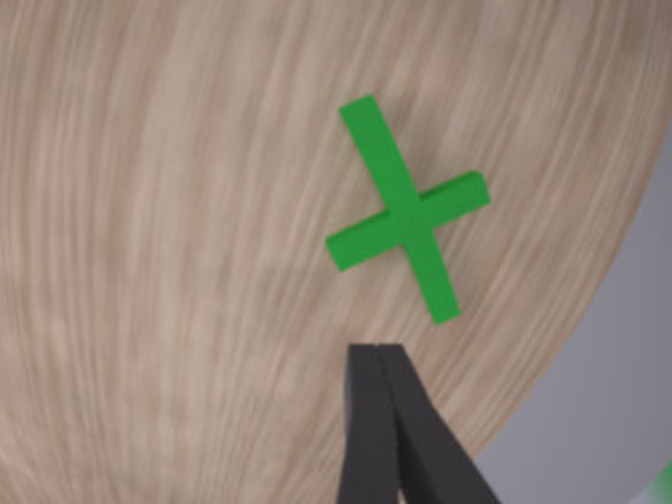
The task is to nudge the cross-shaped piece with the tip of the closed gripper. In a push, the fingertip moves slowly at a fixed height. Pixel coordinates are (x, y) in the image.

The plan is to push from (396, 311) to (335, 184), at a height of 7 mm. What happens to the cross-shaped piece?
It slides, and turns clockwise by about 45° (seen from above).

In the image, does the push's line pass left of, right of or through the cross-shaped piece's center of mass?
Left of it

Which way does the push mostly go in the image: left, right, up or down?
up
